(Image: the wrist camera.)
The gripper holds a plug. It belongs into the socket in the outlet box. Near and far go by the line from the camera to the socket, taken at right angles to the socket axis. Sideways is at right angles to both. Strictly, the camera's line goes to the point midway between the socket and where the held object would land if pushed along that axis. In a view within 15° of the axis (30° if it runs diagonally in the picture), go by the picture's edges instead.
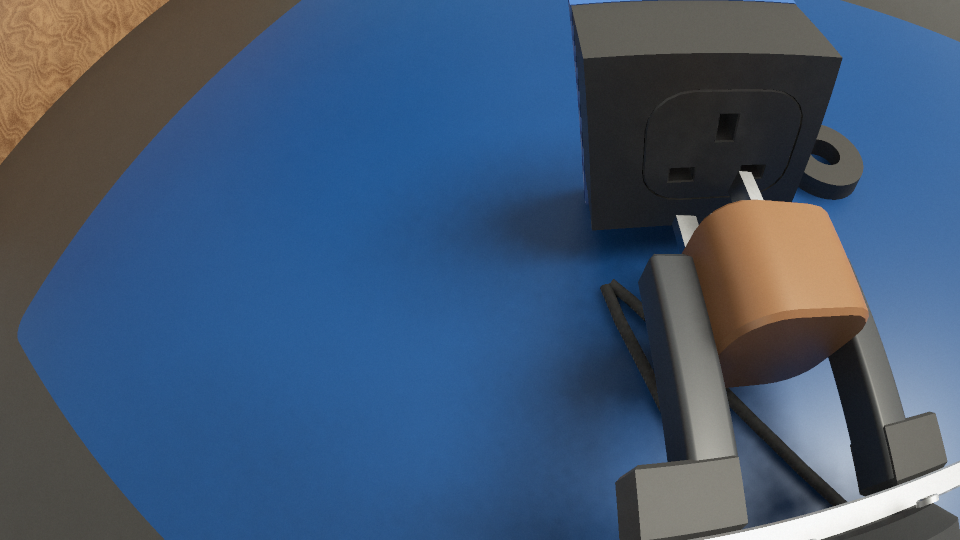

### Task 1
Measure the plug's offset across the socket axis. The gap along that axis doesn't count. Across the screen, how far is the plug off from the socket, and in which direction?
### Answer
3 mm to the left
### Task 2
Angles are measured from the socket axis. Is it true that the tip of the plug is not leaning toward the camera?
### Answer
No
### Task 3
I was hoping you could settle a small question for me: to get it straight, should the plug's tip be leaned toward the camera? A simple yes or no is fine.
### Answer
No
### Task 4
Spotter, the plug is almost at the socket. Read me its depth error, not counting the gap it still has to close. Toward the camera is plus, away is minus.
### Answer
-10 mm
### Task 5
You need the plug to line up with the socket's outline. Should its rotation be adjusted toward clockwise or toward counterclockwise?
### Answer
It should be adjusted toward counterclockwise.
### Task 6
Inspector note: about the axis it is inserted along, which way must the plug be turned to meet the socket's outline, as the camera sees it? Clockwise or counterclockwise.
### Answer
counterclockwise
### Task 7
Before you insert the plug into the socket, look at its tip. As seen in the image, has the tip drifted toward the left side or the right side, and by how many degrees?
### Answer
The left side, 1.8 degrees
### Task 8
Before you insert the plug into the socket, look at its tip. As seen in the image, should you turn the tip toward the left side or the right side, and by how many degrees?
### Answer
The right side, 1.8 degrees
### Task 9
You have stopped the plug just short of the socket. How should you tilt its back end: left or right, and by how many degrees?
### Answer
Left, 1.8°
